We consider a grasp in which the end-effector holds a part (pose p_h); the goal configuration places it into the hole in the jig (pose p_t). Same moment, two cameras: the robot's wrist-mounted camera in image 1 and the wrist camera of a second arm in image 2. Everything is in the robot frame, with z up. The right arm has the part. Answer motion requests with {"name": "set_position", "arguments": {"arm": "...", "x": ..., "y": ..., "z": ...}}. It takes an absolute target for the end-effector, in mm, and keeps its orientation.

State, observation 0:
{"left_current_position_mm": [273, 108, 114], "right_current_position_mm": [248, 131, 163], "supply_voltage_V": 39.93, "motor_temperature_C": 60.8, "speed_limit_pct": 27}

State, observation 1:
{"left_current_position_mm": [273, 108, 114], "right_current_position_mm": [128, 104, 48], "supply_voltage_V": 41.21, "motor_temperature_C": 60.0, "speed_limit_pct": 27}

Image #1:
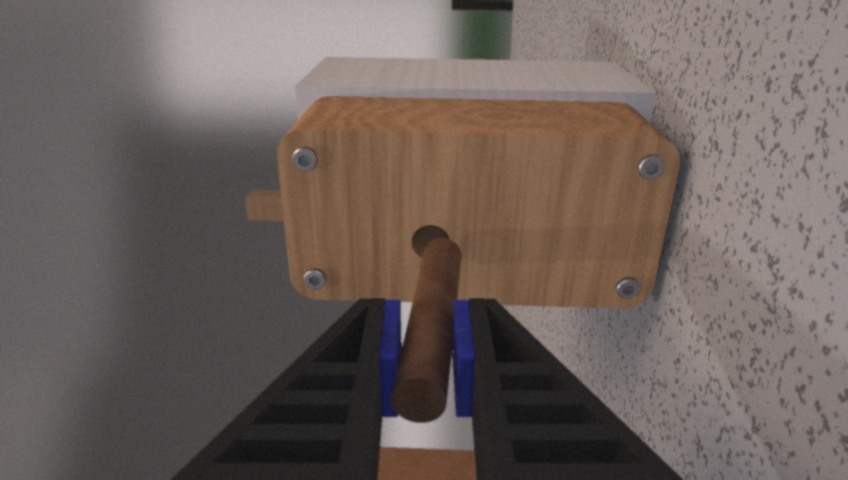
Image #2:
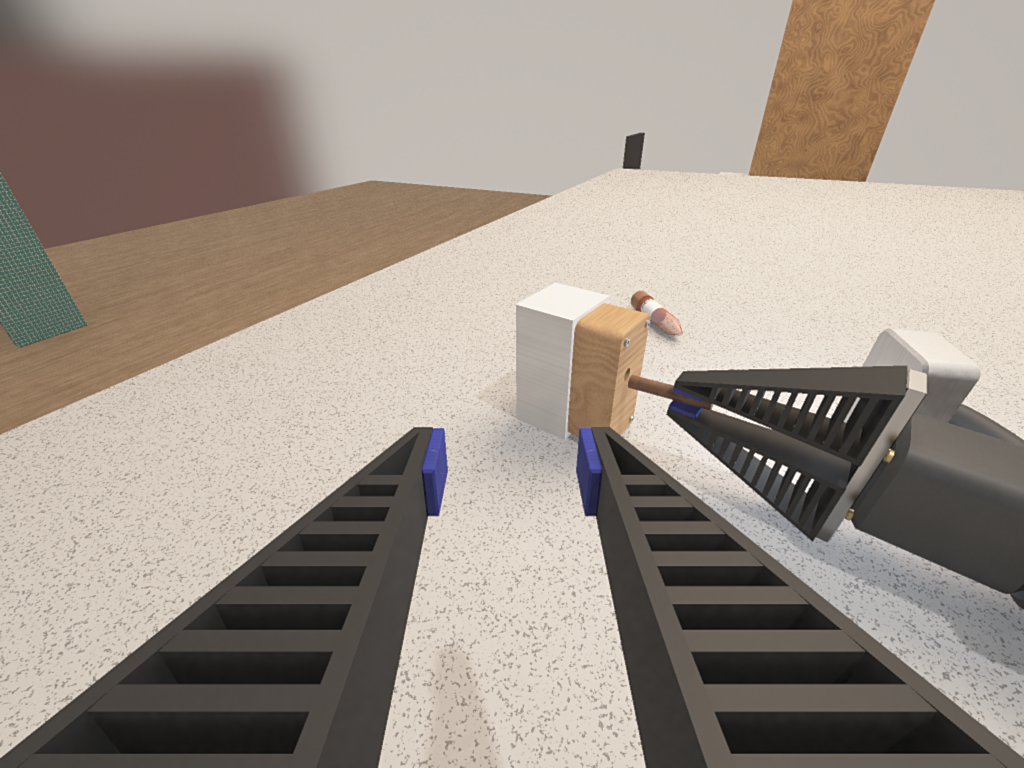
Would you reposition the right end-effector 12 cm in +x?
{"name": "set_position", "arguments": {"arm": "right", "x": 248, "y": 104, "z": 48}}
